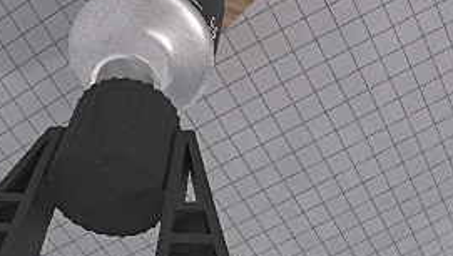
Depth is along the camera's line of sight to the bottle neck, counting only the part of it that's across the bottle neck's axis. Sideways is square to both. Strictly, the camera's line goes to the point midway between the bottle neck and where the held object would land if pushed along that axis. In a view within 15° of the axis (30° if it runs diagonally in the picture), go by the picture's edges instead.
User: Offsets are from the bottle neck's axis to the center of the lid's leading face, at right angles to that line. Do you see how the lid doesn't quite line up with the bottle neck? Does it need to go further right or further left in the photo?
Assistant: It needs to go further left.

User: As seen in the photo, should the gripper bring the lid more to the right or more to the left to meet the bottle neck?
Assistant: It should bring it more to the left.

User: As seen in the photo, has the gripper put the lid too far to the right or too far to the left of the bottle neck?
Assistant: It has put it too far to the right.

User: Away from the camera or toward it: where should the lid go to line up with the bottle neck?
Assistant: Away from it

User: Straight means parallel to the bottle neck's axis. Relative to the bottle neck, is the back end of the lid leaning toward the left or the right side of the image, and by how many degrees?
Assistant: Toward the right side, 4 degrees

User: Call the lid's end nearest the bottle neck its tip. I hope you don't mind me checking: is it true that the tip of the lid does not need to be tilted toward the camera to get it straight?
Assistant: Yes
